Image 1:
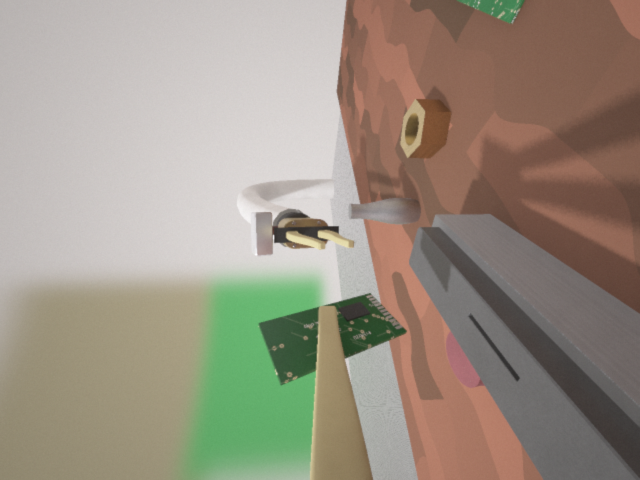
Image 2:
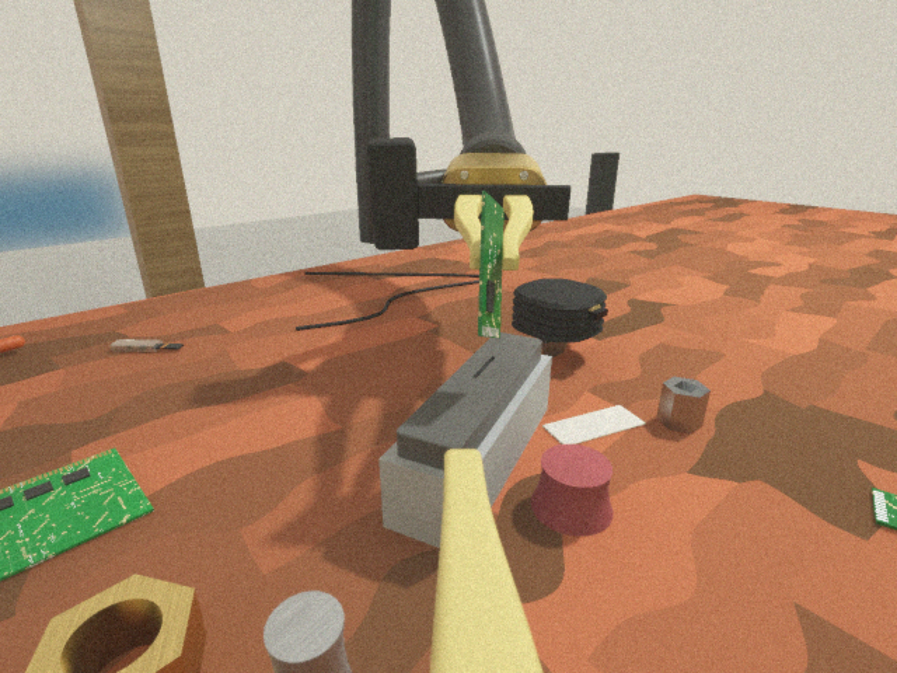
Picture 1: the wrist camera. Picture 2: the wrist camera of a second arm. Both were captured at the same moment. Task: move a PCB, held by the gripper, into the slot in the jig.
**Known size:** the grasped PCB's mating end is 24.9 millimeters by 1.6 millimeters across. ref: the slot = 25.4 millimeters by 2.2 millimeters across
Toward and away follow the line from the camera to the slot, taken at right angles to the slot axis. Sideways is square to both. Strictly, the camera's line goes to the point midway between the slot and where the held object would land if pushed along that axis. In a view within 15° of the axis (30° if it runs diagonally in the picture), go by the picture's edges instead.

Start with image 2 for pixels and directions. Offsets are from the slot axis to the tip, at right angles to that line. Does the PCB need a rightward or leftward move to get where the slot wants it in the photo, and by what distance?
Leftward, 1.9 mm

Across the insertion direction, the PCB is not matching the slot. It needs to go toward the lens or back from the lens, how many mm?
Back from the lens, 28.4 mm.

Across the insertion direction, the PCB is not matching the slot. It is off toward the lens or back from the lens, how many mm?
Toward the lens, 28.4 mm.

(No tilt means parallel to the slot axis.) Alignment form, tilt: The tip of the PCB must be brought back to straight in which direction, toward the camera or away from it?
The tip must be brought back 24.9° away from the camera.

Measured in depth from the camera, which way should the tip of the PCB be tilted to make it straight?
Away from the camera

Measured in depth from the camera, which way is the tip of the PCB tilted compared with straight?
Toward the camera
